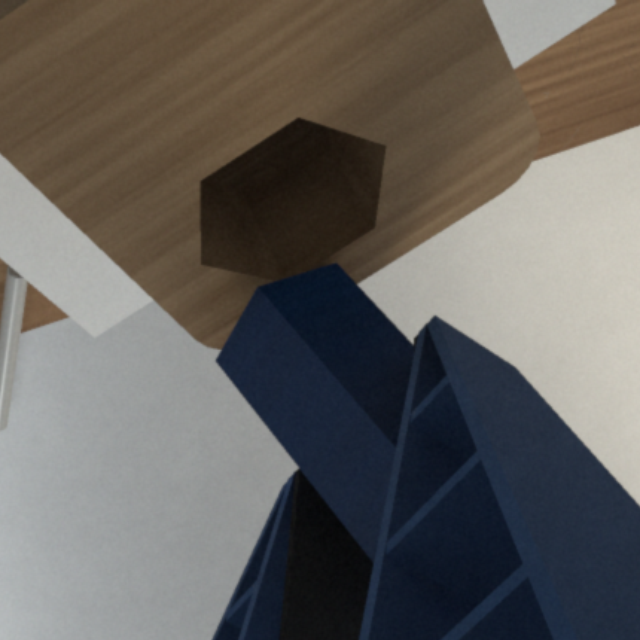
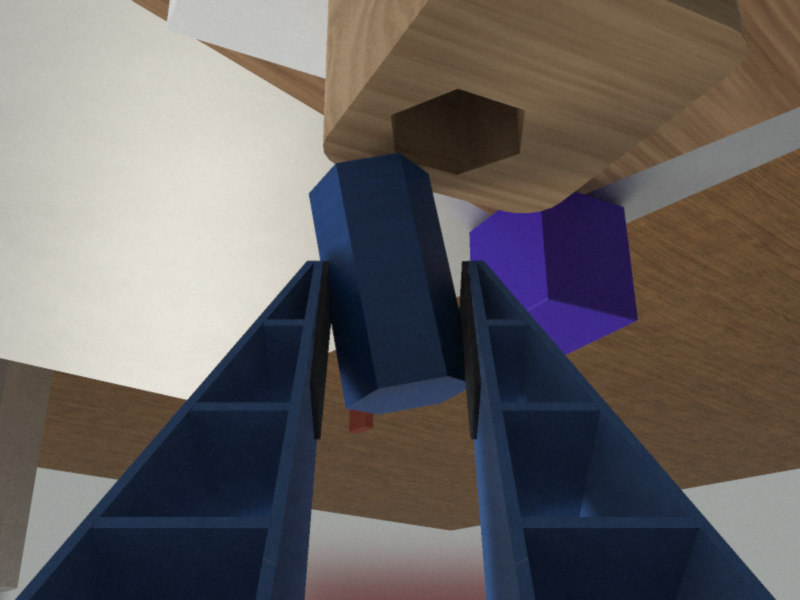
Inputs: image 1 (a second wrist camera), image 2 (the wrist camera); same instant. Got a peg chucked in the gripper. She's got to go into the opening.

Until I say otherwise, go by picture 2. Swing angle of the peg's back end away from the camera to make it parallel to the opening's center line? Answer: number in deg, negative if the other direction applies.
-5
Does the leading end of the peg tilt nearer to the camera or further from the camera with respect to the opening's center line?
Nearer
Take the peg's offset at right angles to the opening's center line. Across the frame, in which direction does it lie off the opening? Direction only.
left
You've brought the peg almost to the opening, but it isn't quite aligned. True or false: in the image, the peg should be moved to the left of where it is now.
False
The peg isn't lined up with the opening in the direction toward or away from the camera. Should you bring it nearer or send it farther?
Nearer
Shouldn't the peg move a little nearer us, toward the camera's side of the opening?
Yes
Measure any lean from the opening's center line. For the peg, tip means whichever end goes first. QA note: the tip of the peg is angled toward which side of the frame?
Left
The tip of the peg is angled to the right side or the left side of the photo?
It is angled to the left side.
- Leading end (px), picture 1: [293, 334]
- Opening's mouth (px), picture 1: [292, 205]
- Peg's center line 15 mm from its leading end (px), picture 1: [352, 403]
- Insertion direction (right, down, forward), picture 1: [-0.39, -0.76, 0.52]
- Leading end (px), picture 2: [368, 183]
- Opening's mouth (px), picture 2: [457, 135]
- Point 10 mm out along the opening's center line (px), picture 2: [459, 181]
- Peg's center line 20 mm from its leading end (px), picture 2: [387, 278]
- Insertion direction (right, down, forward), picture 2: [0.00, -0.91, 0.40]
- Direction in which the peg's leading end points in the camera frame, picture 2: [-0.19, -0.93, 0.32]
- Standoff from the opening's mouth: 3.8 mm
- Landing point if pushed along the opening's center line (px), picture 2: [369, 166]
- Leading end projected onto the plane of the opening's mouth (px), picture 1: [283, 314]
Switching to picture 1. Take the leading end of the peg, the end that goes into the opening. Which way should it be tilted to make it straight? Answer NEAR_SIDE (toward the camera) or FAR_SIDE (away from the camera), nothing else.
NEAR_SIDE
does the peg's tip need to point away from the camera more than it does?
no
